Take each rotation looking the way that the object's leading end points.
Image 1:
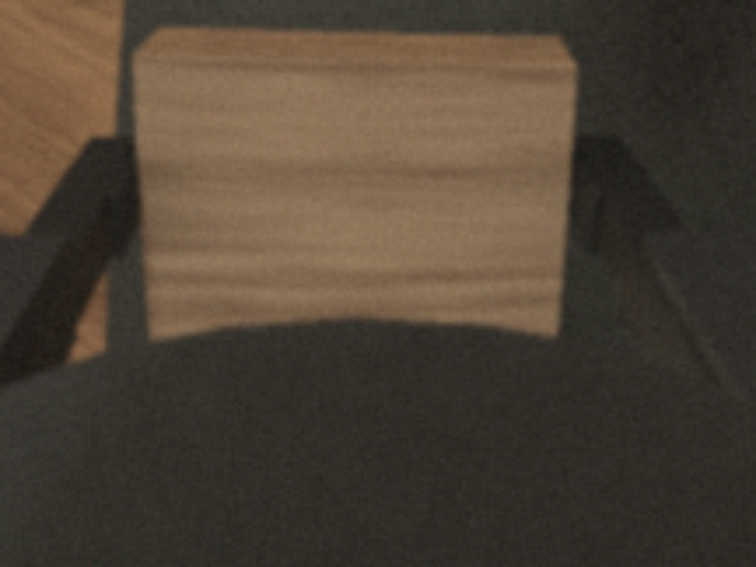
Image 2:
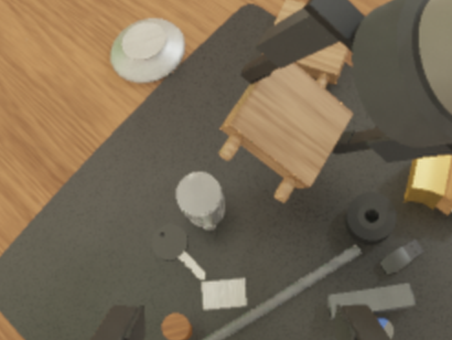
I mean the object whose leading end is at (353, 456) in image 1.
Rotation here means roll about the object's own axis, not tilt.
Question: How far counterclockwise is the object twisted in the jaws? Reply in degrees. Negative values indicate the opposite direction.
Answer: -3
